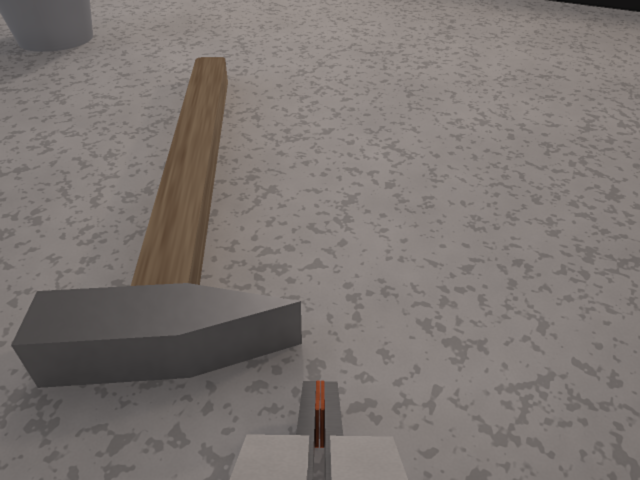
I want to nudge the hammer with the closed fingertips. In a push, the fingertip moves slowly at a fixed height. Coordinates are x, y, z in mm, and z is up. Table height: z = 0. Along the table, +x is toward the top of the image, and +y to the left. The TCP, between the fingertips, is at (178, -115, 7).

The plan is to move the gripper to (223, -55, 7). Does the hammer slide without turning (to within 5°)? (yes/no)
no
